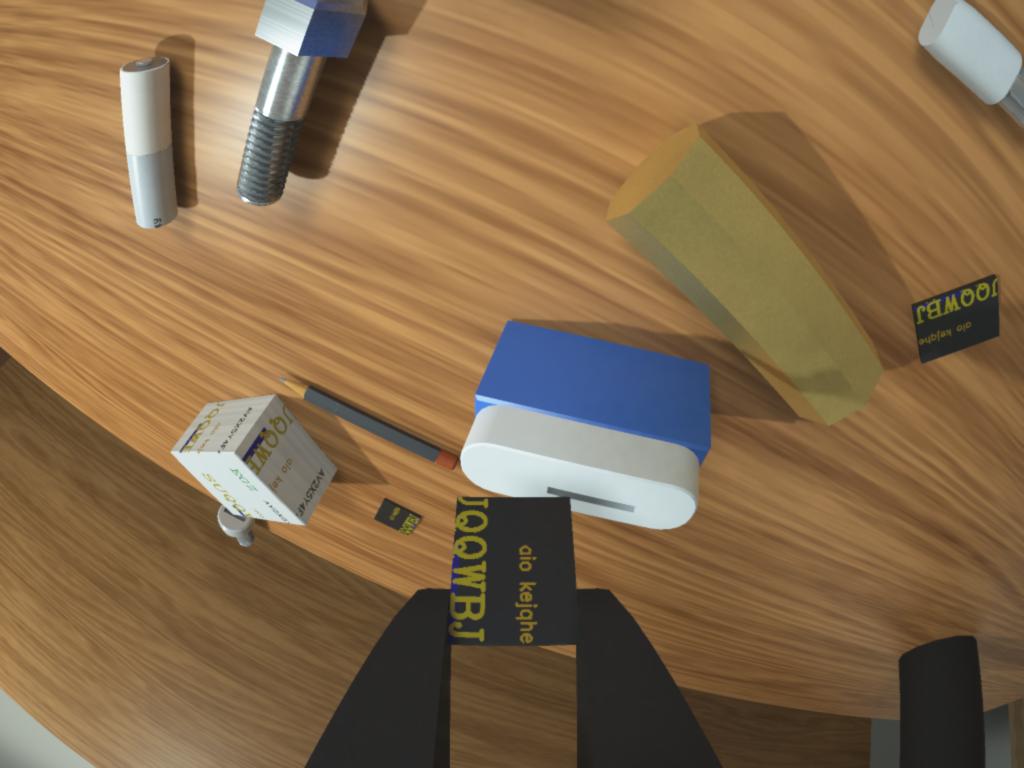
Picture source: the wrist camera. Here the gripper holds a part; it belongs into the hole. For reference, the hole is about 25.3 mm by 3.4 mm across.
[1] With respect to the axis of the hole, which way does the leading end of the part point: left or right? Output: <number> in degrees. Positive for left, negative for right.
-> 15

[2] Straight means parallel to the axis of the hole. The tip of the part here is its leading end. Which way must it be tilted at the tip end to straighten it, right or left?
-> right

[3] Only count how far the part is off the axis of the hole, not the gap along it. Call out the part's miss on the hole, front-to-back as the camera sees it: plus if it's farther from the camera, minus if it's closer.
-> -25.9 mm

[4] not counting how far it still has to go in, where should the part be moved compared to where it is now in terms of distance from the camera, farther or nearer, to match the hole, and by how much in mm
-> farther, 25.9 mm

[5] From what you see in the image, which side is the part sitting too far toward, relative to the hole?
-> The left

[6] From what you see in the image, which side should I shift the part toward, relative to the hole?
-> The right

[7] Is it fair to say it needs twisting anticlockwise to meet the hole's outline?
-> No

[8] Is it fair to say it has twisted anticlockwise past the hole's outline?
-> Yes

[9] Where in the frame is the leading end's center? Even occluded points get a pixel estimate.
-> [513, 499]

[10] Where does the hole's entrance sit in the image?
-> [591, 500]

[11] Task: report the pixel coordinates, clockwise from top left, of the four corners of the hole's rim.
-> [547, 486], [636, 506], [633, 512], [546, 493]

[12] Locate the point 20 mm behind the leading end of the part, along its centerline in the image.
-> [513, 586]

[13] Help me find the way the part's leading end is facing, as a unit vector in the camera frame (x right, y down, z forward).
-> [0.00, -0.72, 0.70]

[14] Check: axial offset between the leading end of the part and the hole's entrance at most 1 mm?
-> no

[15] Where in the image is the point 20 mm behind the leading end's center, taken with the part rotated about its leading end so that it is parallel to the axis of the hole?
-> [487, 582]

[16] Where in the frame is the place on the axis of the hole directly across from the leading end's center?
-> [577, 567]

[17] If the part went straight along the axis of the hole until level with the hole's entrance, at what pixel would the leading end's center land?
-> [536, 426]

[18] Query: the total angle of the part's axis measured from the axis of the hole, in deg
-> 15
